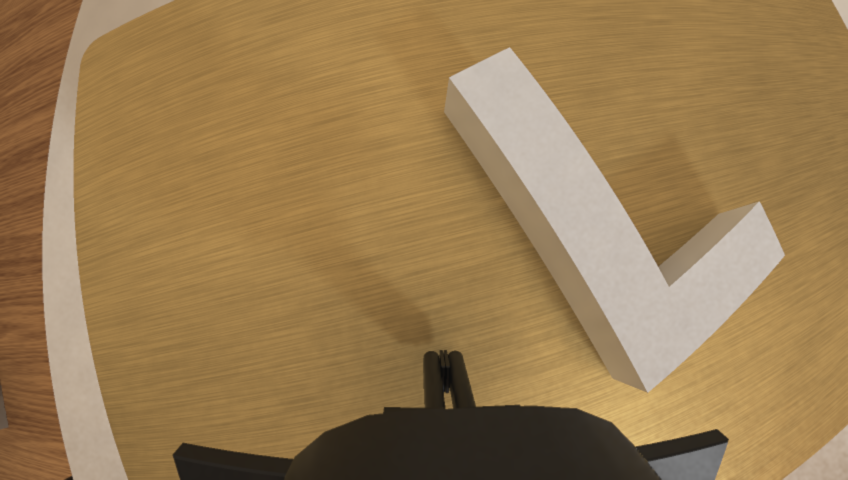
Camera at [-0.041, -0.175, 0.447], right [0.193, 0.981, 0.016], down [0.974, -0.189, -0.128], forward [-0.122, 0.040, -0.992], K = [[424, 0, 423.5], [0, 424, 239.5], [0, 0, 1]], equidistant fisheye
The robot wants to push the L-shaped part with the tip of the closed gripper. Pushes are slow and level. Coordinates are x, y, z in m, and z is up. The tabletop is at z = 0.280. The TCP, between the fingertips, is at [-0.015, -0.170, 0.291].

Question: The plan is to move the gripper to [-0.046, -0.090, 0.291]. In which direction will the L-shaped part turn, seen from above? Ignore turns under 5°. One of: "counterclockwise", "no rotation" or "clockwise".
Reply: no rotation

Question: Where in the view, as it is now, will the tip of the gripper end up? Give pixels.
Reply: [621, 239]

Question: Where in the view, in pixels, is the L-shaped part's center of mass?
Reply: [623, 239]
